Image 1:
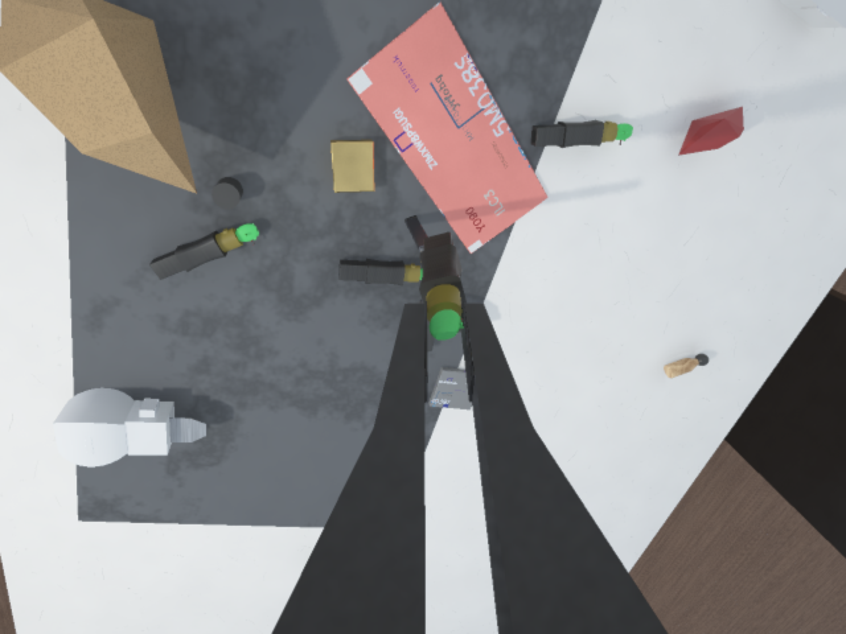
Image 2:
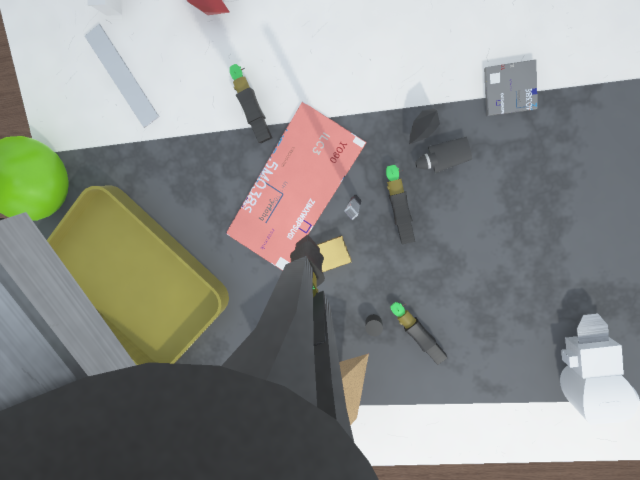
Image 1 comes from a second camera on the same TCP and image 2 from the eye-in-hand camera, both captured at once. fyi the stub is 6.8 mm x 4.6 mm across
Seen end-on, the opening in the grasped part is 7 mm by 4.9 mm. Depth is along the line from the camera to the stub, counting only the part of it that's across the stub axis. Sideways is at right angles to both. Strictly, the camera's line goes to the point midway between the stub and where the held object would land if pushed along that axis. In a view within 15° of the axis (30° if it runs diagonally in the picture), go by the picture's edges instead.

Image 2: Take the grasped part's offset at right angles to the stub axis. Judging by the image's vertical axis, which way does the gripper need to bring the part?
Up

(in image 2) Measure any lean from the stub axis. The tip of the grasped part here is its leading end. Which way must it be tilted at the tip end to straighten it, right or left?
right

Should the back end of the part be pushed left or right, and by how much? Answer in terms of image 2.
Left, 7°

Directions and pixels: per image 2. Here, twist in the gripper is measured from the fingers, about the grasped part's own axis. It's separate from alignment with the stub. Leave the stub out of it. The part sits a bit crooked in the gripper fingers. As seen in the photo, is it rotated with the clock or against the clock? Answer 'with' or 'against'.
against

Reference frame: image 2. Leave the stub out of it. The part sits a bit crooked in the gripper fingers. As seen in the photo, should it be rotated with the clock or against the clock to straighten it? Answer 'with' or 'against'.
with

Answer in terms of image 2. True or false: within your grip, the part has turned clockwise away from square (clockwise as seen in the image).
False

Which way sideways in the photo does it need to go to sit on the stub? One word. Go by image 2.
right

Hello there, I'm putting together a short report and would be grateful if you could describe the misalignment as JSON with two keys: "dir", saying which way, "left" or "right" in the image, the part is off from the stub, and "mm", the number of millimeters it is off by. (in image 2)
{"dir": "left", "mm": 23.6}

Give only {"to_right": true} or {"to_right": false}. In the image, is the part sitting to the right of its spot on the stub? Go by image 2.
{"to_right": false}

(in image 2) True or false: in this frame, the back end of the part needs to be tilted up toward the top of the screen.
True

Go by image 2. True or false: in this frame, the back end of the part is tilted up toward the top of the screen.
False
